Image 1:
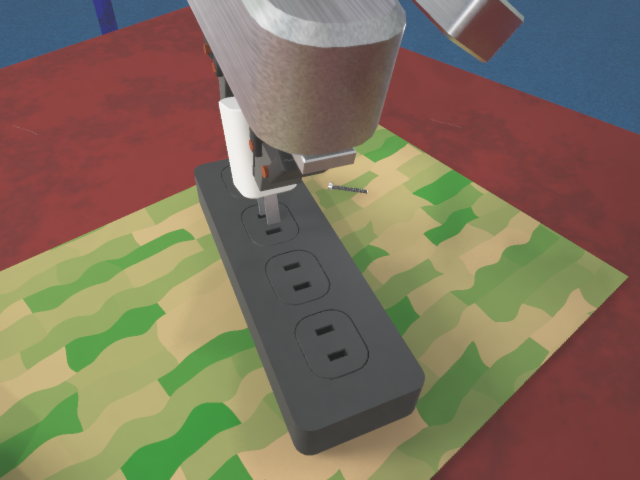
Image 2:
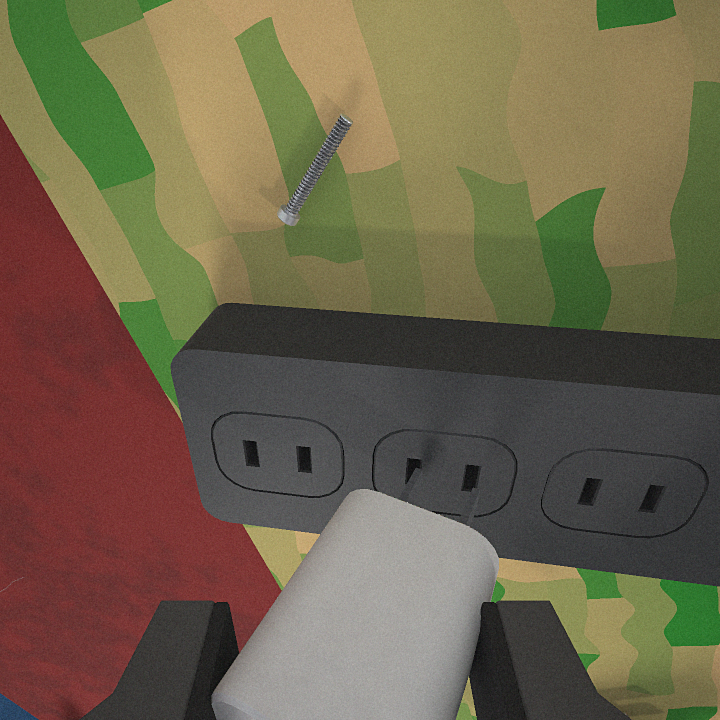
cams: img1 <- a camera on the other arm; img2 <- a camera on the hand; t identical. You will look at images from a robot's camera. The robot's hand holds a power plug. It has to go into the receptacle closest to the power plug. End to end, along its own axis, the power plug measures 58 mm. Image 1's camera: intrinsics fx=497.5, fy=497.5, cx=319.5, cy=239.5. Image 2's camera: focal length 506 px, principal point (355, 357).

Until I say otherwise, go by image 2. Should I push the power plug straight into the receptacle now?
Not yet. Swing the power plug's back end 18° right, pivoting on its tip. Move the power plug 1 mm left. Then slide it straight in.
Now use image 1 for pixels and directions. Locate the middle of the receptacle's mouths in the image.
(269, 222)
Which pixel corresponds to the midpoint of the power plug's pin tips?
(270, 218)
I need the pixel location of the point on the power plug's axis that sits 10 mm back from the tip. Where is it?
(267, 200)
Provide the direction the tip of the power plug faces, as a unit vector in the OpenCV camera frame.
[0.09, 0.88, 0.47]
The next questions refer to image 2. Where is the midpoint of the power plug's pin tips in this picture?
(446, 487)
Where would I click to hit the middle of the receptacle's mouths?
(442, 475)
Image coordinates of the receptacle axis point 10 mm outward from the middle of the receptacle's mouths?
(441, 510)
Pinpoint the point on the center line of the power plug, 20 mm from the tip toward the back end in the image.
(412, 559)
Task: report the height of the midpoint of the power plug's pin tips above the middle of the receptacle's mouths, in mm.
4
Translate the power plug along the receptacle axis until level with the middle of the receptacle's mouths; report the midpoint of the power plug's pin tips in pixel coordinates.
(446, 475)
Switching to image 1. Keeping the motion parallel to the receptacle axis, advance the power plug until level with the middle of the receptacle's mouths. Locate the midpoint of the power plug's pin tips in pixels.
(270, 223)
